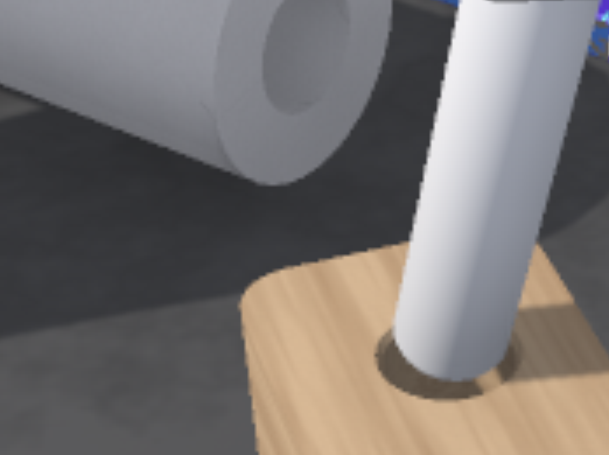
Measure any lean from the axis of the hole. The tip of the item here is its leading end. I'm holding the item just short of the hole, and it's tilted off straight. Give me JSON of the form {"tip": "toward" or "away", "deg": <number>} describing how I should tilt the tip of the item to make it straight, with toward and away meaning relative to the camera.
{"tip": "toward", "deg": 10}
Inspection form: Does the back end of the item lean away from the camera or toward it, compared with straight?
The back end leans 10° toward the camera.
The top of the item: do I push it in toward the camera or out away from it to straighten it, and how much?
Out away from the camera, 10 degrees
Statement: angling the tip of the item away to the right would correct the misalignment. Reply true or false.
true
